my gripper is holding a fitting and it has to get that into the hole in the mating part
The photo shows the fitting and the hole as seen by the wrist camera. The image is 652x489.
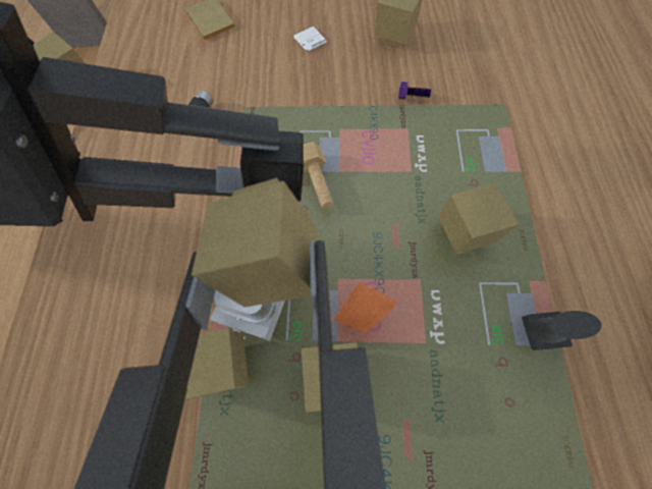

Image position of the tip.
(267, 199)
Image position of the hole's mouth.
(272, 182)
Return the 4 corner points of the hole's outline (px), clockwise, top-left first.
(243, 162), (300, 165), (298, 200), (248, 198)
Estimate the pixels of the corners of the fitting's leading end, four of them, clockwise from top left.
(234, 190), (276, 178), (297, 206), (259, 217)
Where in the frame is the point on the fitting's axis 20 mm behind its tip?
(264, 231)
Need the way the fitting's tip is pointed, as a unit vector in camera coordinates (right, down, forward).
[-0.02, -0.85, 0.53]
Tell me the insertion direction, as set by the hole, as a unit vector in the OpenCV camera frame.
[-0.04, -0.86, 0.51]
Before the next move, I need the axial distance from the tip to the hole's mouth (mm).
11.9 mm
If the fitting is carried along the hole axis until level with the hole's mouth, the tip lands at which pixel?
(268, 181)
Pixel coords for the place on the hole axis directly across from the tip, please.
(271, 200)
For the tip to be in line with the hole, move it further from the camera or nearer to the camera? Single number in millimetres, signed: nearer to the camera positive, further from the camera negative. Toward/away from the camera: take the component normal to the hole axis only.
-1.0
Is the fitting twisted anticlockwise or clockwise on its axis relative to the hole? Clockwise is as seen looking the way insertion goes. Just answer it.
anticlockwise
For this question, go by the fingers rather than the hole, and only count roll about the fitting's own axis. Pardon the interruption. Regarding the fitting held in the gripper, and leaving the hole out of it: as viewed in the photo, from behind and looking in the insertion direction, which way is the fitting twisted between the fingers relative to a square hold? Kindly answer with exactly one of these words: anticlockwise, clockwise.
anticlockwise
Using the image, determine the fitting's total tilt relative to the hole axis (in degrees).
2 degrees
